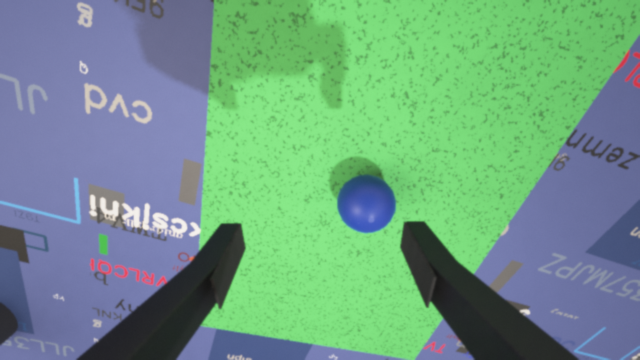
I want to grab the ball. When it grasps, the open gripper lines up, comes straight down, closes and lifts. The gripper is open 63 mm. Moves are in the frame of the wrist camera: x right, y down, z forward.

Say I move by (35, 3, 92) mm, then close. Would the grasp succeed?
Yes

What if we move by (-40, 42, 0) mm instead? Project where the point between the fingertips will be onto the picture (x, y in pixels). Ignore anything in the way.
(223, 340)

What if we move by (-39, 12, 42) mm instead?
(252, 239)

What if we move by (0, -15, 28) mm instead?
(321, 193)

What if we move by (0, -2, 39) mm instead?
(321, 215)
